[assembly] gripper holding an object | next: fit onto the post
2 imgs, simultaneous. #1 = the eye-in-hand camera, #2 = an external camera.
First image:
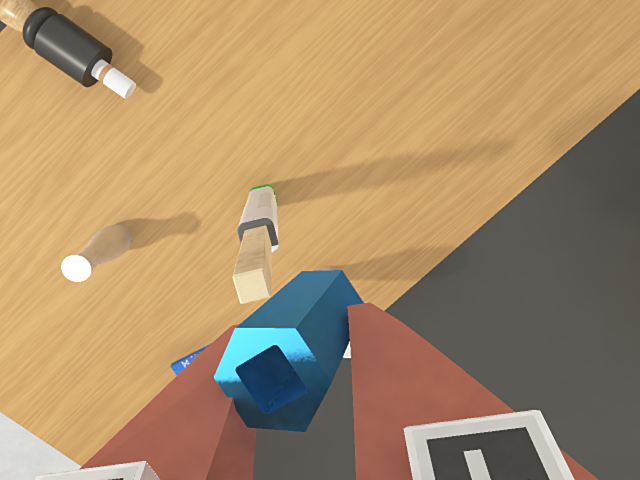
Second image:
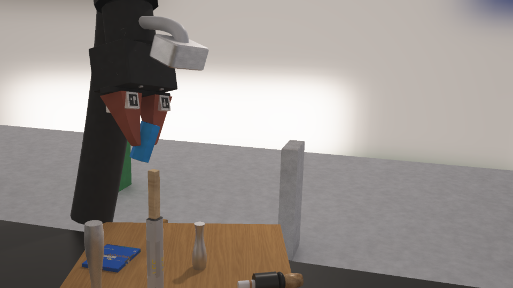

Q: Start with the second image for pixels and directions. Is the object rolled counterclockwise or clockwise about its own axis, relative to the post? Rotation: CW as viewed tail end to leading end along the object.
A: Counterclockwise

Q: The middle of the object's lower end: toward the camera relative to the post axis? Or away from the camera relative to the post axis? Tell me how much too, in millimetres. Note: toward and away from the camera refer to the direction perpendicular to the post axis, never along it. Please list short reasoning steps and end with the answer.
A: The second image: leading end at (138, 159), post at (153, 170)
The first image: leading end at (324, 304), post at (251, 286)
Let g be the gap along the axis, d the offset away from the second image's camera, and s the offset to the right in the second image
s ≈ -15.4 mm
In the second image it looks 11.7 mm out along the axis: 0.96 g + 0.28 d = 11.7
In the first image it looks 2.6 mm out along the axis: 0.37 g + 0.82 d - 0.45 s = 2.6
Solving: g = 15.8 mm, d = -12.4 mm
So: 12.4 mm toward

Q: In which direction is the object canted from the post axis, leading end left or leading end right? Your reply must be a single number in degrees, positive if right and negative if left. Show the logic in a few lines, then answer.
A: Leading end at (138, 159)
30 mm back along its center line: (147, 133)
If it were straight, that would be at (138, 132)
The difference has a component of 9.5 px right
At about 0.97 px/mm, that's 9.5 / 0.97 = 9.8 mm
Its tail end leans asin(9.8 / 30) = 19° that way, so its leading end points left
So: -19

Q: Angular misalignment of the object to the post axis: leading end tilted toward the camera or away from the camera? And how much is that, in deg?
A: 9° toward

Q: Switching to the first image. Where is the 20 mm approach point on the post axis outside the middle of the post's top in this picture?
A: (248, 316)

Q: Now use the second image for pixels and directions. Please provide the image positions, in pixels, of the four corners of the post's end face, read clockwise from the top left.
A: (148, 170), (153, 168), (159, 169), (154, 171)

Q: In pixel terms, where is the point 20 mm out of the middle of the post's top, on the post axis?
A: (153, 152)

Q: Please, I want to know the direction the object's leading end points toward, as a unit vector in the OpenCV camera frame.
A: [-0.32, 0.95, 0.00]

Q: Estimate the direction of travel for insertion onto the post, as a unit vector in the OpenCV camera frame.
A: [-0.03, 0.97, 0.23]

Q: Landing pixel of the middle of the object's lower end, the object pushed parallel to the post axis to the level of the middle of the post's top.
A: (139, 173)

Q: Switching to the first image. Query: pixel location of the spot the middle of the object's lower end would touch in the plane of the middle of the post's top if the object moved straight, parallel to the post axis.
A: (318, 283)

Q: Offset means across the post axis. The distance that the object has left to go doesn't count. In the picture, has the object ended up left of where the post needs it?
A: No
